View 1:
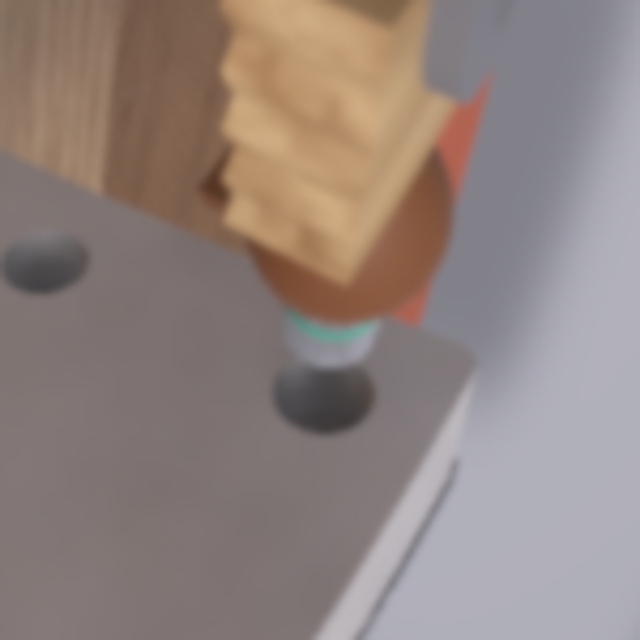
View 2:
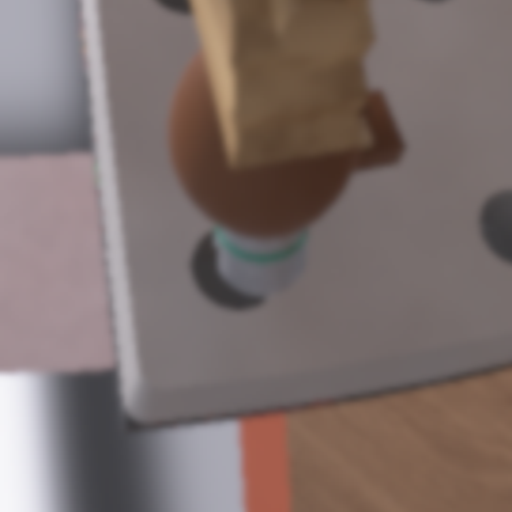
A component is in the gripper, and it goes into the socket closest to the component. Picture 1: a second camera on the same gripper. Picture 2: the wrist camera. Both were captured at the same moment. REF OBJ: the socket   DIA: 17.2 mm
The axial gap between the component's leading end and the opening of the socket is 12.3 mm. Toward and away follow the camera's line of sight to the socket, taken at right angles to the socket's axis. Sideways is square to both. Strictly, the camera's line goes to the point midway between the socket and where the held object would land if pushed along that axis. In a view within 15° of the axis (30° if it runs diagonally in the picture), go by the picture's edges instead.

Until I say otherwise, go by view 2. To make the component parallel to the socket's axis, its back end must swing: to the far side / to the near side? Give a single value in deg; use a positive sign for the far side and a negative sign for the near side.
-6
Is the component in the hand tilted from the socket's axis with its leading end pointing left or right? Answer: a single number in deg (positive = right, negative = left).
+15
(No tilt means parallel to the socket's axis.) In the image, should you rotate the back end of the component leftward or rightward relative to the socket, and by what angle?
Rightward, 15°
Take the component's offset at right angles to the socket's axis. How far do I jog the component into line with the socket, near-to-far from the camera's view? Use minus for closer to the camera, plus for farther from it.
+1.9 mm
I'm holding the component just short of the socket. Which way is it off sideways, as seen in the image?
Right.
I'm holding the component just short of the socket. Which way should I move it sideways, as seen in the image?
Left.
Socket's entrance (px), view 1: (323, 393)
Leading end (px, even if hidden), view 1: (328, 327)
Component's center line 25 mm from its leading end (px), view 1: (342, 247)
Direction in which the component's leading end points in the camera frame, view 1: [-0.02, 0.65, 0.76]
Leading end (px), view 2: (262, 260)
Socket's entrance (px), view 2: (236, 266)
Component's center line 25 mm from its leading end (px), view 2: (263, 170)
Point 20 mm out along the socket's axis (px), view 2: (258, 224)
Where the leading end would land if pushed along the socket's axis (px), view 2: (248, 283)
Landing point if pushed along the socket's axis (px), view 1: (325, 374)
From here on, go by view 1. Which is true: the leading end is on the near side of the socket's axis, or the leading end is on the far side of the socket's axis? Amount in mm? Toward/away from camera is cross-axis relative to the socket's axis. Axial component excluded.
3.9 mm to the far side
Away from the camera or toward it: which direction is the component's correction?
Toward the camera.
